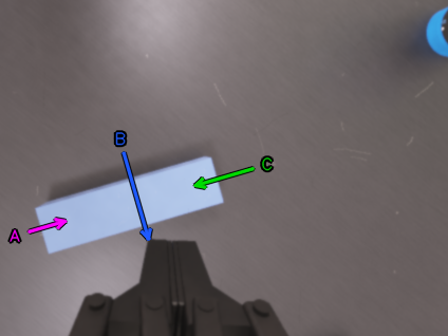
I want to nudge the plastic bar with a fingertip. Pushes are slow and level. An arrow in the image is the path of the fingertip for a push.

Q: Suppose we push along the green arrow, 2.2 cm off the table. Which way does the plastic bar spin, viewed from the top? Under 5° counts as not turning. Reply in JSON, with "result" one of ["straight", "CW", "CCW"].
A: {"result": "straight"}
